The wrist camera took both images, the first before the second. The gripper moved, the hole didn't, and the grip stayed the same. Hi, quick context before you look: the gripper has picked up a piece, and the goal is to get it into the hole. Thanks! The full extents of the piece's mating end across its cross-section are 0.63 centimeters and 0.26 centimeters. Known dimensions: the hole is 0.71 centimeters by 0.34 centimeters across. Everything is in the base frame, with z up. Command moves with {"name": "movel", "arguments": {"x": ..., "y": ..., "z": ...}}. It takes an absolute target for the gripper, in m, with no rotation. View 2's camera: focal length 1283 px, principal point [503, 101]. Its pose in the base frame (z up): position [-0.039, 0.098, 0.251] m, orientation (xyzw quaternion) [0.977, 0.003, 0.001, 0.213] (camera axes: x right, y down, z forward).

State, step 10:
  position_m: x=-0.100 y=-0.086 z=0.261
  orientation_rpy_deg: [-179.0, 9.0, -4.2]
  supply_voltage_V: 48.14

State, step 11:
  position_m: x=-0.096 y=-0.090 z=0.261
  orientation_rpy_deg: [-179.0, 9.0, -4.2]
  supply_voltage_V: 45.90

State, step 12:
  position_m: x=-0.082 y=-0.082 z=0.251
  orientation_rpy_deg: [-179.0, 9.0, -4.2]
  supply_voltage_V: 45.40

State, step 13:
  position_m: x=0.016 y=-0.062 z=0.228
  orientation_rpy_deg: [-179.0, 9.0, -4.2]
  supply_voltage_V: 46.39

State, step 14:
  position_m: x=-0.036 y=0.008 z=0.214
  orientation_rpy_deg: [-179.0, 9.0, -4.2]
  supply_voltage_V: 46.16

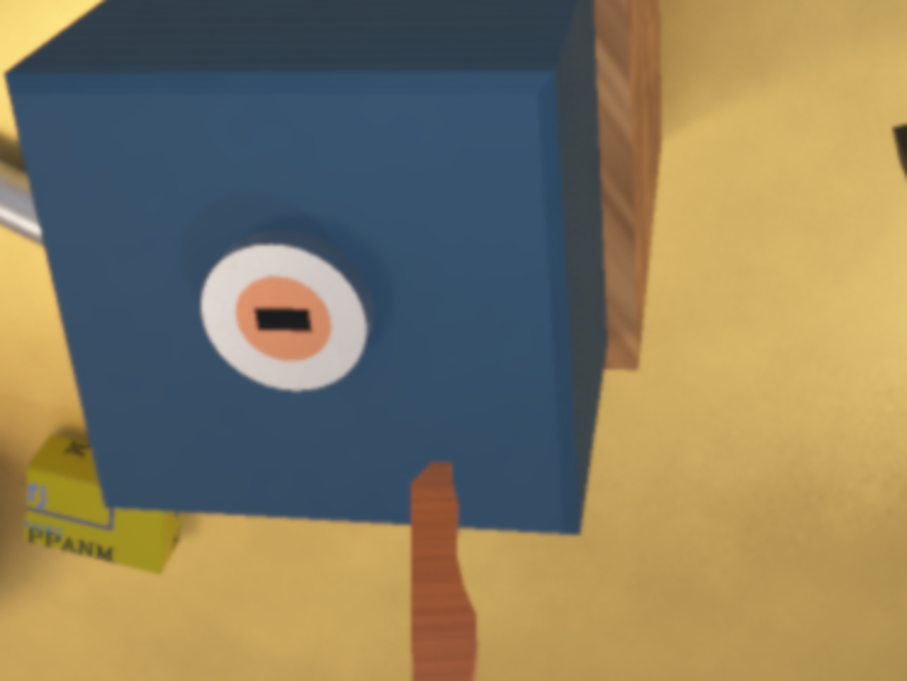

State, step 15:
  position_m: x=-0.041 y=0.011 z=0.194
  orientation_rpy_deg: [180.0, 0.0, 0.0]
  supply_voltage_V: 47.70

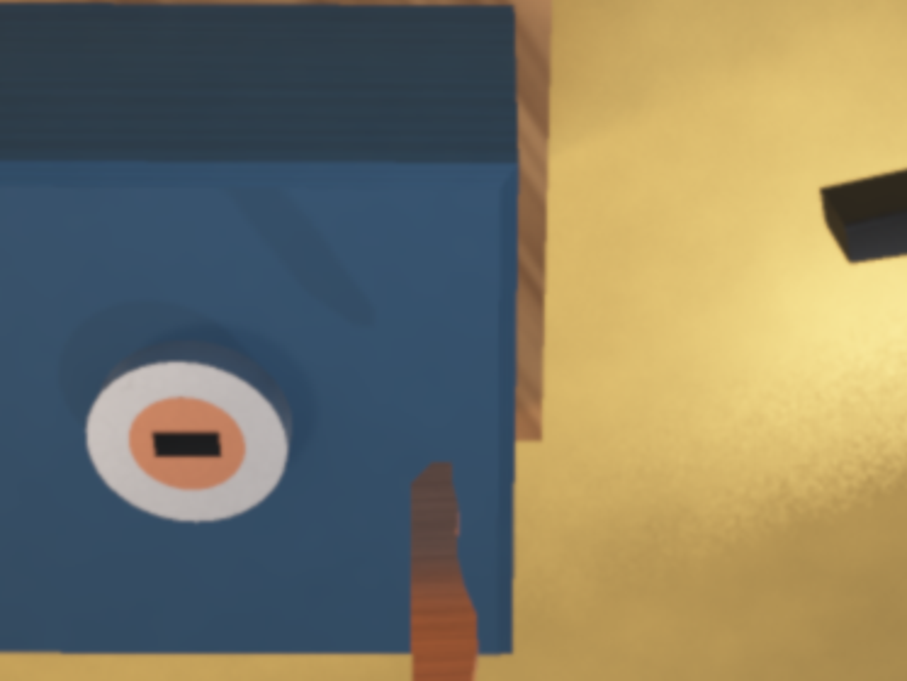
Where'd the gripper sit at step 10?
x=-0.100 y=-0.086 z=0.261

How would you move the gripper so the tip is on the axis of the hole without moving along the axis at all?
{"name": "movel", "arguments": {"x": -0.068, "y": 0.010, "z": 0.194}}
